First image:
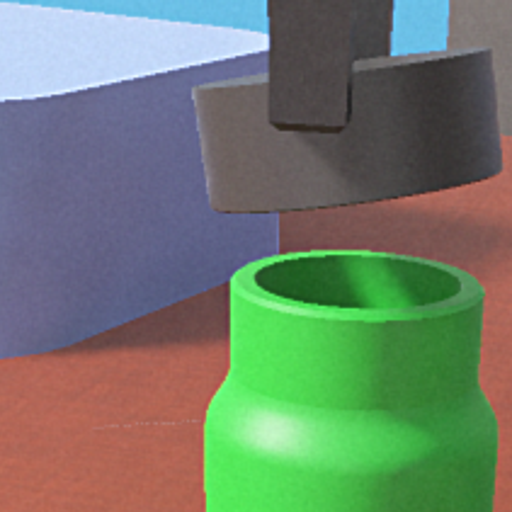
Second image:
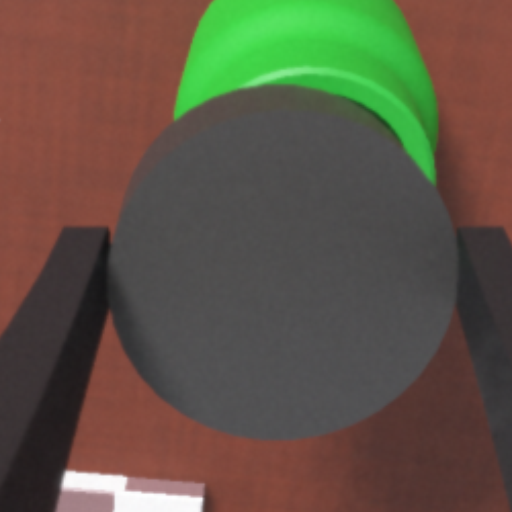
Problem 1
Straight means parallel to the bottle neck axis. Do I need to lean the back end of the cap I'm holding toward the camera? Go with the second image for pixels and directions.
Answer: No.

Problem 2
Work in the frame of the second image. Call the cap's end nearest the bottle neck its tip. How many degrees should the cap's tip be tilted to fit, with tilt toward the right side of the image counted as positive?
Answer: 5.1°

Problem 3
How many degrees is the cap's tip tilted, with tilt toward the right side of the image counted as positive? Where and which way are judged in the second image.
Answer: -5.1°

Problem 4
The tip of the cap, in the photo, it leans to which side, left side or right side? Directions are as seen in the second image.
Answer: left

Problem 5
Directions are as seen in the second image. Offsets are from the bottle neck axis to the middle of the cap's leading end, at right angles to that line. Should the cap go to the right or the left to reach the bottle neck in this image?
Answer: The right

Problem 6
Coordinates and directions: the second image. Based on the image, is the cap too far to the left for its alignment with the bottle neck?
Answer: Yes
